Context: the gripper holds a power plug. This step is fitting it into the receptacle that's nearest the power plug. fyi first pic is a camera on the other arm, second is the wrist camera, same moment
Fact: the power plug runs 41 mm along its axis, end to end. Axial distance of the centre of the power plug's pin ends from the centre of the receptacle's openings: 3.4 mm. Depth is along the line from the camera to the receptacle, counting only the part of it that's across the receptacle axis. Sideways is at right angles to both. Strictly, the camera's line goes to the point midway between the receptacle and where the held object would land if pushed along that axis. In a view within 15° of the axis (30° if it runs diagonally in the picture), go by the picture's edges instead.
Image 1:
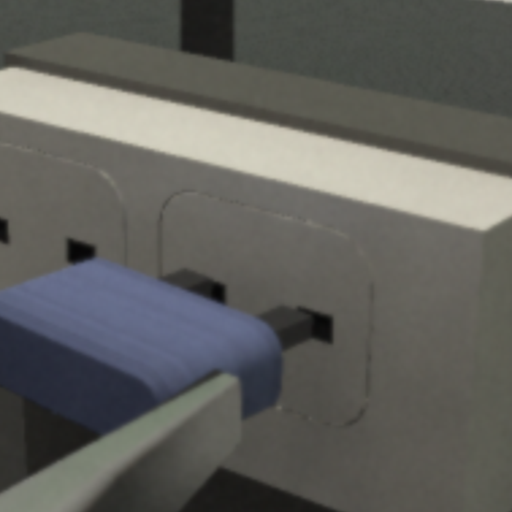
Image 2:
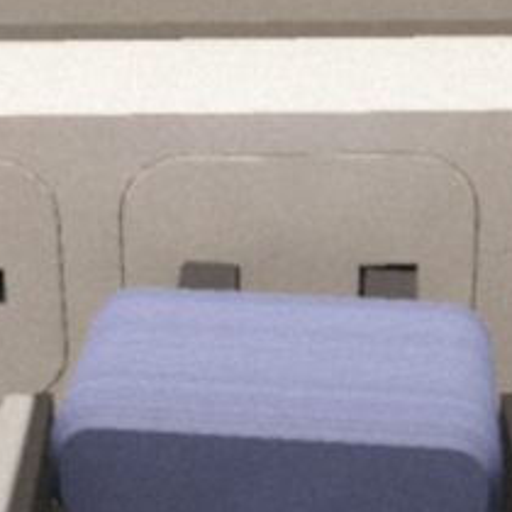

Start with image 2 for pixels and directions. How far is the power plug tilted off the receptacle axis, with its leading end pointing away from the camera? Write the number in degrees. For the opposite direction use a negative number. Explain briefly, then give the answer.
Leading end at (300, 279)
30 mm back along its center line: (280, 423)
If it were straight, that would be at (309, 424)
The difference has a component of 2.3 px closer to the camera
At about 8.24 px/mm, that's 2.3 / 8.24 = 0.3 mm
Its rear end leans asin(0.3 / 30) = 1° that way, so its leading end points farther from the camera
So: 1
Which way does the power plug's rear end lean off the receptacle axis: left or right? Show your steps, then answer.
Leading end at (300, 279)
30 mm back along its center line: (280, 423)
If it were straight, that would be at (309, 424)
The difference has a component of 28.6 px left
At about 9.74 px/mm, that's 28.6 / 9.74 = 2.9 mm
Its rear end leans asin(2.9 / 30) = 6° that way, so its leading end points right
So: left
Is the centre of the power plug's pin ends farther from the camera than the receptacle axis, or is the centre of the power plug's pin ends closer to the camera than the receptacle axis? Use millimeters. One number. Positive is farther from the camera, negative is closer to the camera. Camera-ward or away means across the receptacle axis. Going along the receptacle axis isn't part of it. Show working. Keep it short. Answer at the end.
Image 2: leading end at (300, 279), receptacle at (298, 282)
Image 1: leading end at (248, 301), receptacle at (260, 308)
Let g be the gap along the axis, d the offset away from image 2's camera, and s the offset to the right in image 2
s ≈ 0.2 mm
In image 2 it looks -0.4 mm out along the axis: 0.5 g + 0.87 d = -0.4
In image 1 it looks -2.0 mm across the axis (down is positive): 0.84 d + 0.54 s = -2.0
Solving: g = 3.6 mm, d = -2.5 mm
So: -2.5
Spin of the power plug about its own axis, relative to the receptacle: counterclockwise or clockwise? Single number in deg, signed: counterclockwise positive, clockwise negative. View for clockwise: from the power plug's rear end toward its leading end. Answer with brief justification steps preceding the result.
Across its leading end, its midline runs from (184, 273) to (417, 284)
Matched to the receptacle, that would run from (184, 274) to (417, 283)
So it's rolled about 1° clockwise
So: -1
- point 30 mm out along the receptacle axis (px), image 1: (143, 369)
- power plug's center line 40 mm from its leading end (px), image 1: (64, 376)
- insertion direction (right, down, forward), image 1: [0.59, -0.32, 0.74]
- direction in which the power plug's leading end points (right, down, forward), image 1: [0.66, -0.29, 0.69]
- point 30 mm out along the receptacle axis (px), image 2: (307, 425)
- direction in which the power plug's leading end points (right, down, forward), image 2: [0.10, -0.35, 0.93]
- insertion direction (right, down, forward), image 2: [0.00, -0.35, 0.94]
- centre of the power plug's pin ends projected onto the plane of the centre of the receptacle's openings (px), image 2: (299, 265)
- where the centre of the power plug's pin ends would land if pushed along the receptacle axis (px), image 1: (260, 295)
